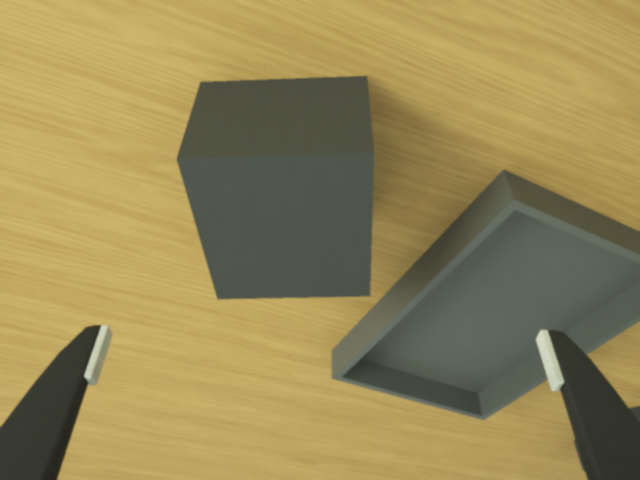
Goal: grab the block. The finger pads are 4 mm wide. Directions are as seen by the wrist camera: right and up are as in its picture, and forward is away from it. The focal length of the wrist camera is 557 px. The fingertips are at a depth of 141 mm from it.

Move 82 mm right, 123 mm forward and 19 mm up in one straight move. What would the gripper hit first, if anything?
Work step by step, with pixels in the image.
Path of the gripper's tip: (323, 331) to (494, 247)
Height above the table: 99 mm to -1 mm
After 81 mm, a finger hits the block at (292, 269).
Answer: The block
